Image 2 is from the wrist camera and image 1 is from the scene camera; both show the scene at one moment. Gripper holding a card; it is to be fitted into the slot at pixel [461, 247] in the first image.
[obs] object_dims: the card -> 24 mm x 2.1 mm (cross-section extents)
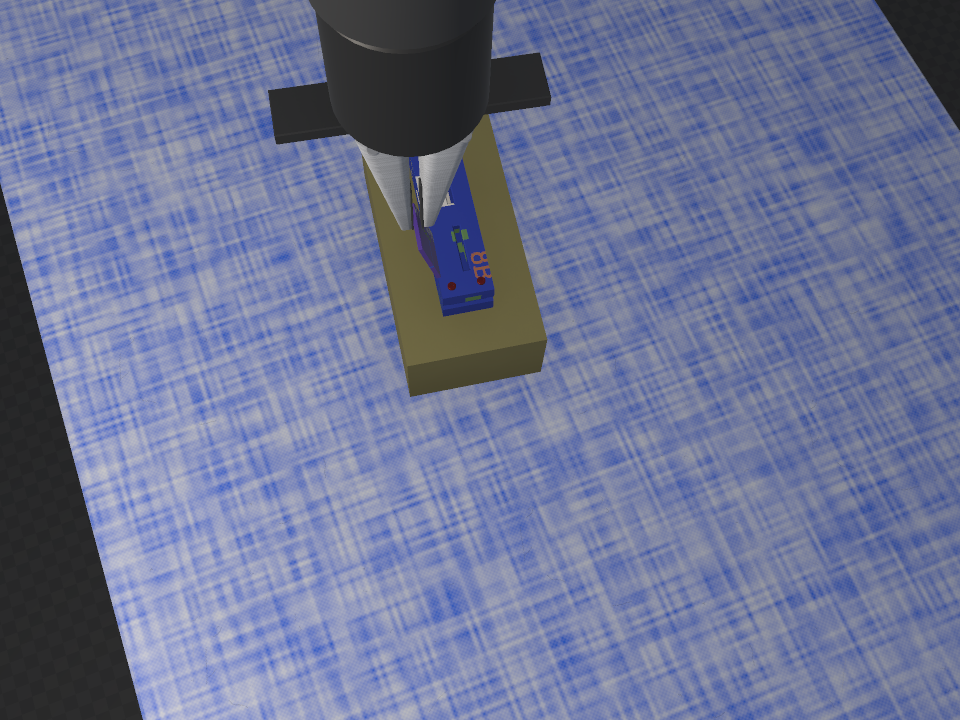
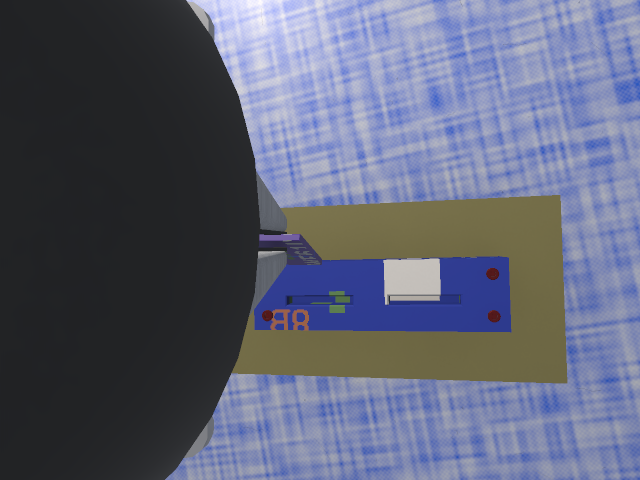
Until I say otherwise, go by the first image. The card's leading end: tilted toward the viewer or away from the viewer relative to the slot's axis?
away

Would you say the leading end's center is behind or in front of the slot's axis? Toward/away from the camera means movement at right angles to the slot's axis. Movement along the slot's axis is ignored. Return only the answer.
in front

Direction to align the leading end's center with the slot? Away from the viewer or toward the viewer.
away
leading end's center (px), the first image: (434, 255)
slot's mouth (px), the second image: (319, 300)
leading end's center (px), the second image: (288, 261)
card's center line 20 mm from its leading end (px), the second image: (271, 247)
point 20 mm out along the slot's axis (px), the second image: (306, 307)
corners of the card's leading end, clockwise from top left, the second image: (256, 258), (322, 259), (321, 265), (255, 264)
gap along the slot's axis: 11.7 mm
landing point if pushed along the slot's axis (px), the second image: (297, 260)
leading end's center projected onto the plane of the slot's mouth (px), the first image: (434, 267)

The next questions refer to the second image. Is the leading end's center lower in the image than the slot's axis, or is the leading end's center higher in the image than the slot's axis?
higher

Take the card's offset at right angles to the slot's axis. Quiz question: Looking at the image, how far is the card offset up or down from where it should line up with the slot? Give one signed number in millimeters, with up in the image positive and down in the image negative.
+14.8 mm

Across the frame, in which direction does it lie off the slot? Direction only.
left

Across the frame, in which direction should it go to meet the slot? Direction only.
right
